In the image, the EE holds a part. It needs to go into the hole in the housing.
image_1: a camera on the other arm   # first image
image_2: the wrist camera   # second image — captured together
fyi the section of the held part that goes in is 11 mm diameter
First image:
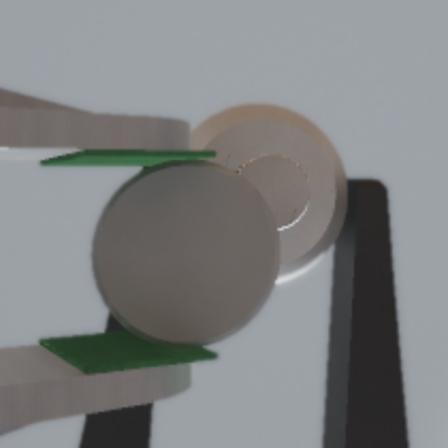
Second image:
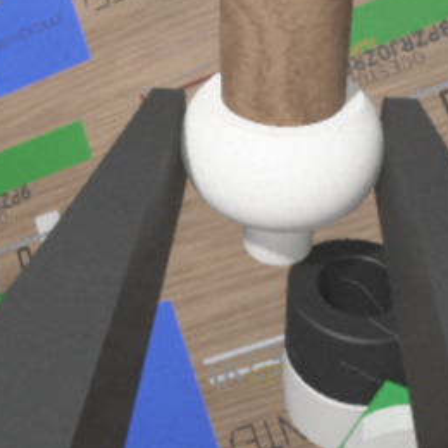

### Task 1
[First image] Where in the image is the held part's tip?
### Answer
(272, 191)
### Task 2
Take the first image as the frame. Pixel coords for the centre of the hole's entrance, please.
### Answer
(183, 243)
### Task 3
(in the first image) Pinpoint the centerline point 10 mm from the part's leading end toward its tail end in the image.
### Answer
(264, 192)
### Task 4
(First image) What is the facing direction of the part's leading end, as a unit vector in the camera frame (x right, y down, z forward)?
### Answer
[0.15, -0.09, -0.98]
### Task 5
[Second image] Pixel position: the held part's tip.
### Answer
(277, 242)
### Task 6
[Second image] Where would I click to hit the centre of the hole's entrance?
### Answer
(358, 284)
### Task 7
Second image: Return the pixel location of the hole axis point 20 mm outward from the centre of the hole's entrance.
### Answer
(369, 170)
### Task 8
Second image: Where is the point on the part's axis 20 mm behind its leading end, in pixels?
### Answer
(281, 134)
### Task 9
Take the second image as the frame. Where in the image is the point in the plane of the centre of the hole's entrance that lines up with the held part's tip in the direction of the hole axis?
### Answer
(277, 243)
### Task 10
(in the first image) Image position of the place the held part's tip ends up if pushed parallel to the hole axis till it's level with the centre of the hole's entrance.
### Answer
(272, 191)
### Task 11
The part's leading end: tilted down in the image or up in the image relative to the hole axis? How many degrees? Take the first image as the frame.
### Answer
0°
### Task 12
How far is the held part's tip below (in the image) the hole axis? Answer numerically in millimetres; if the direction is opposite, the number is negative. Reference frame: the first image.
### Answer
-7.1
